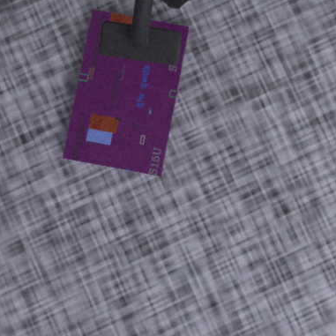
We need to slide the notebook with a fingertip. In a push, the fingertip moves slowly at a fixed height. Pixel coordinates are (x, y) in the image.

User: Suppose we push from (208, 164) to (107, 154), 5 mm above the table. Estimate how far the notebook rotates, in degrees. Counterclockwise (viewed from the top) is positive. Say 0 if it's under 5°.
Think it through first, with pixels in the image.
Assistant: In the image, it goes mostly left.
The center of mass is at (126, 92).
The push's line passes below the center of mass.
Pushing left, below the center of mass, turns it clockwise.
Answer: -30
